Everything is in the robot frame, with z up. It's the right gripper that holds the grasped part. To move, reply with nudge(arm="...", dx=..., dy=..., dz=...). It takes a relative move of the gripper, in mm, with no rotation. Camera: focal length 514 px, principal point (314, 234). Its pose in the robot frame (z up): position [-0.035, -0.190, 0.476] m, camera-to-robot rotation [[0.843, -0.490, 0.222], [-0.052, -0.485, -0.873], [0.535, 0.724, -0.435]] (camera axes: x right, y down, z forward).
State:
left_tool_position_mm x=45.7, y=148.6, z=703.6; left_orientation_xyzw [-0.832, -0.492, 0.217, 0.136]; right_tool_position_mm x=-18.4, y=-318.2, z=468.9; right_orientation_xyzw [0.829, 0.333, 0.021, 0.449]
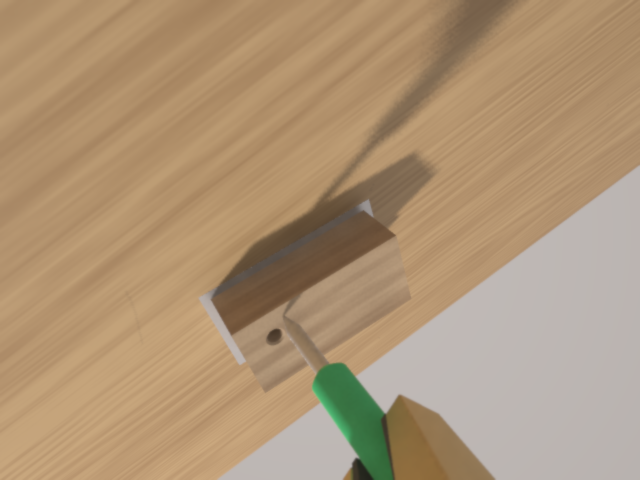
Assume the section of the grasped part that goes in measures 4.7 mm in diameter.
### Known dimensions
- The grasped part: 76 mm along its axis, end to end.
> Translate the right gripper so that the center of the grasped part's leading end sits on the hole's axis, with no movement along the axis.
nudge(arm="right", dx=-4.8, dy=-5.4, dz=2.5)
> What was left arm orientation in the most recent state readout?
[-0.832, -0.492, 0.217, 0.136]
